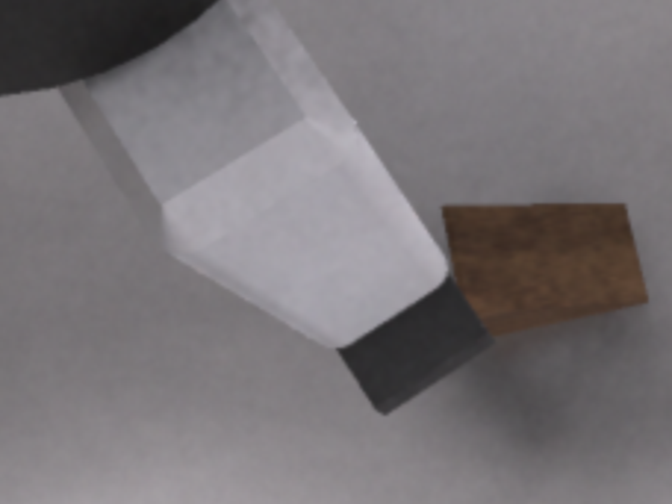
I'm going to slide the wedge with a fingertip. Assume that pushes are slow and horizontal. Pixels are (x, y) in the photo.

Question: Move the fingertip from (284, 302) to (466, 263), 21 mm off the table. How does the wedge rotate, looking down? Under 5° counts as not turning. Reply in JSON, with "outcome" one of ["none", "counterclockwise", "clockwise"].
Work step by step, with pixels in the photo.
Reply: In the photo, it goes mostly right.
The center of mass is at (528, 266). Projected to the push's height, it's at (522, 251).
The push's line passes through the center of mass.
Pushing right, through the center of mass, slides it with almost no turn.
Answer: {"outcome": "none"}
